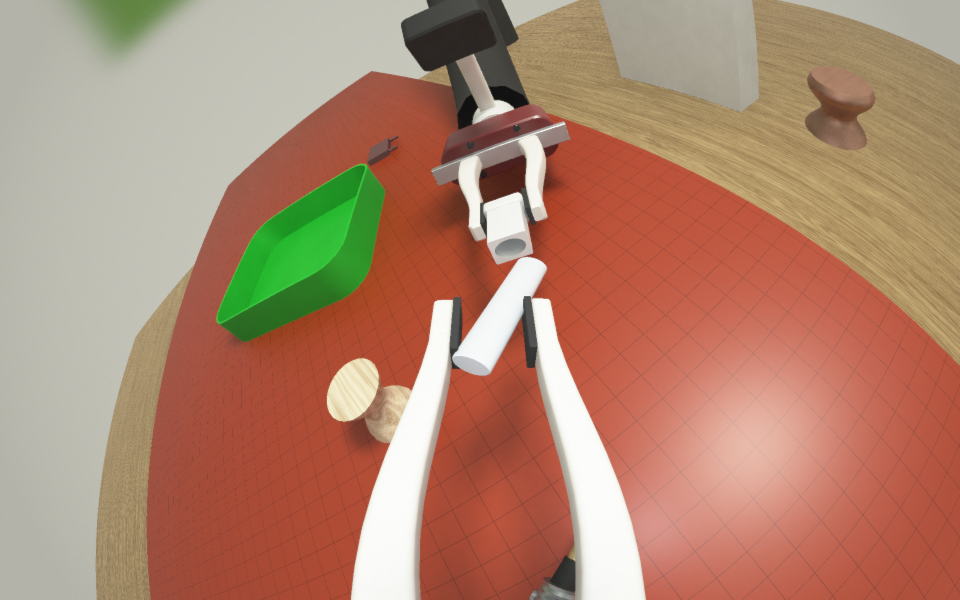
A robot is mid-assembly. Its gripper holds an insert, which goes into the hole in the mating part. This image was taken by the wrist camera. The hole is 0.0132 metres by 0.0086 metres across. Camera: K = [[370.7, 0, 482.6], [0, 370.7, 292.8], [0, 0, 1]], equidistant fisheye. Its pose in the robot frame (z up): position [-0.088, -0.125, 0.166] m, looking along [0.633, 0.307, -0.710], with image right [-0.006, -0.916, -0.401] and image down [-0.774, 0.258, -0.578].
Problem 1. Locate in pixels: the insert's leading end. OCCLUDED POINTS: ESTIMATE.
(532, 265)
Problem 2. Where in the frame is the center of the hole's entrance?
(510, 248)
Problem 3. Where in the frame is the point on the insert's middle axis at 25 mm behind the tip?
(508, 304)
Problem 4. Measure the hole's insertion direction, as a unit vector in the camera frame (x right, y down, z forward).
[0.00, -0.65, 0.76]
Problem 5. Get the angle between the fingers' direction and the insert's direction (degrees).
24.2
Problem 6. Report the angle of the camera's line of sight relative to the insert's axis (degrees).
36.1
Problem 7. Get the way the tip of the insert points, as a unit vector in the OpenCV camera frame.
[0.41, -0.56, 0.72]
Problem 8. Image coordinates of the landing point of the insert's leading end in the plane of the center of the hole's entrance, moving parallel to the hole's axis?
(527, 241)
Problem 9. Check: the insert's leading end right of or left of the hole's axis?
right
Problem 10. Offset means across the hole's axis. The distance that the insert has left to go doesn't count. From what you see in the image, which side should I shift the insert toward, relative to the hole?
The left
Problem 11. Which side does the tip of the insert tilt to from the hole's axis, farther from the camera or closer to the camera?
farther
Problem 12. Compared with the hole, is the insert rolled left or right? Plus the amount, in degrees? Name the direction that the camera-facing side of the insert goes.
20.9 degrees right
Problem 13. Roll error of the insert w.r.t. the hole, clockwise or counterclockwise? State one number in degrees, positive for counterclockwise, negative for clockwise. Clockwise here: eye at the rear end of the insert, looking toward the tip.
-20.9
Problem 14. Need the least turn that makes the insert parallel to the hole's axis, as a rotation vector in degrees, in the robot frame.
[4, -12, 21]
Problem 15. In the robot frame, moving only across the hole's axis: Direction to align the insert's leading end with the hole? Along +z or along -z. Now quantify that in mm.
0.2 mm -z
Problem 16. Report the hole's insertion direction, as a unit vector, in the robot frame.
[0.98, 0.06, -0.16]
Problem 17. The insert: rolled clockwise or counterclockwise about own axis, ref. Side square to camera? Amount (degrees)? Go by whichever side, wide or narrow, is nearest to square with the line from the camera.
21.9 degrees counterclockwise
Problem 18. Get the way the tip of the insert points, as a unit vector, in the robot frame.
[0.89, -0.30, -0.35]
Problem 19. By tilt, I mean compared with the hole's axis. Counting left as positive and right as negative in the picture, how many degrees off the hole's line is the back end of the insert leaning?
23.1°
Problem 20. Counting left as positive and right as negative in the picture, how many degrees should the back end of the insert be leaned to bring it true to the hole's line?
-23.1°
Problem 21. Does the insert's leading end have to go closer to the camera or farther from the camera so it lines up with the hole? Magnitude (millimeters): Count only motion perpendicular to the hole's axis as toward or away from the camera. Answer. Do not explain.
2.0 mm farther
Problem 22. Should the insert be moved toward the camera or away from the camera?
away from the camera
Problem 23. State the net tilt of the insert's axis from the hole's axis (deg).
24.2
